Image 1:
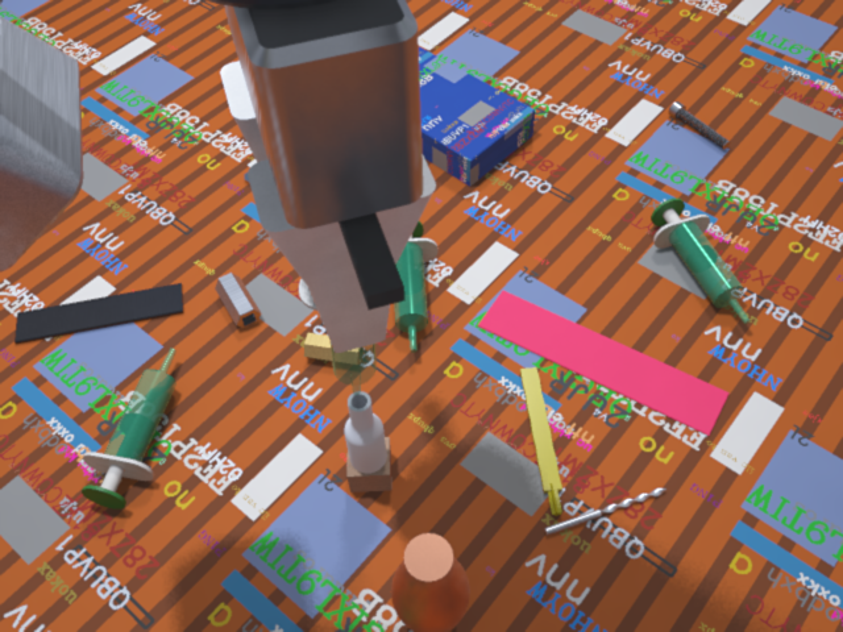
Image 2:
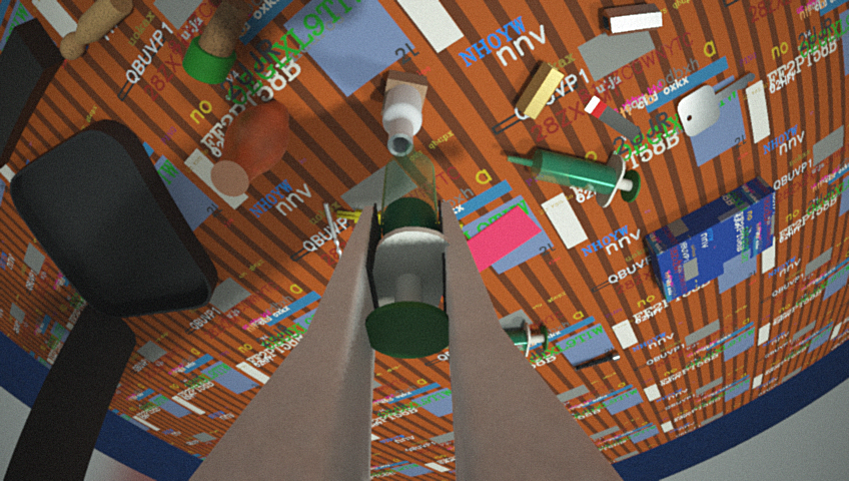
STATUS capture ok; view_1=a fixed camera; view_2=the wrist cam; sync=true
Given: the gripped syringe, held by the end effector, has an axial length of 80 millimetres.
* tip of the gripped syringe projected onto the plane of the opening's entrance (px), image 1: (357, 393)
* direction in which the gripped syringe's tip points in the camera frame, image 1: [-0.02, 0.61, 0.79]
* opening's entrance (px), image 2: (400, 145)
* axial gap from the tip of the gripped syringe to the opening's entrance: 1.8 mm
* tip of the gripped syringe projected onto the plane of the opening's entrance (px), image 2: (410, 144)
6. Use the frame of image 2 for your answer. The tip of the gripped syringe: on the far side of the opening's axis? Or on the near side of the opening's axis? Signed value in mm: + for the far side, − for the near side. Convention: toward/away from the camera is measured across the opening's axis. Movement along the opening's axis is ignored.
-0.3
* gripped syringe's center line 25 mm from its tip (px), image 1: (353, 354)
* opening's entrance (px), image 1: (359, 401)
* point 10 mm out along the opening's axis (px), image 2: (399, 158)
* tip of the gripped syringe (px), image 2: (410, 147)
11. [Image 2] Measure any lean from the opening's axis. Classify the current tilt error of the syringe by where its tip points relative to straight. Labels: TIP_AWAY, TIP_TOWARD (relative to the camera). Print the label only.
TIP_TOWARD
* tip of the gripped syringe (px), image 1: (356, 391)
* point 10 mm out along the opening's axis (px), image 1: (356, 387)
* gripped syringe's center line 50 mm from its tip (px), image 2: (409, 241)
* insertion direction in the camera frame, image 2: [-0.02, -0.64, 0.77]
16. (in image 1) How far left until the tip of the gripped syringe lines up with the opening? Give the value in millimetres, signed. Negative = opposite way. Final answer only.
-0.3
